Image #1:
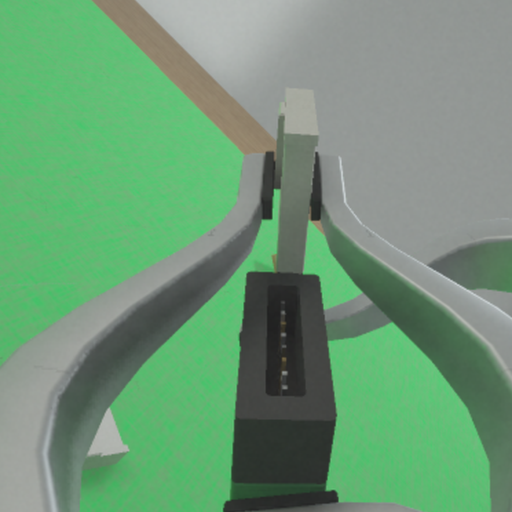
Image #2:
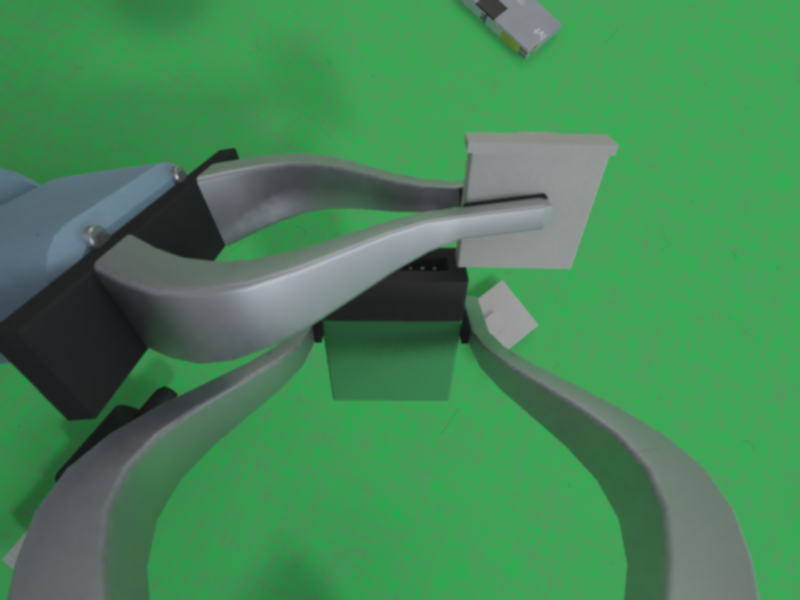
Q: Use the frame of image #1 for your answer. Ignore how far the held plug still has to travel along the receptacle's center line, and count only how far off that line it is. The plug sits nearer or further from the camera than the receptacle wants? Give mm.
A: Further, 28.9 mm.
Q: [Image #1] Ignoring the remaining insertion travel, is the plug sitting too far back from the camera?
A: Yes.
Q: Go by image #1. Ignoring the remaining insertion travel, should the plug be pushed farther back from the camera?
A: No.
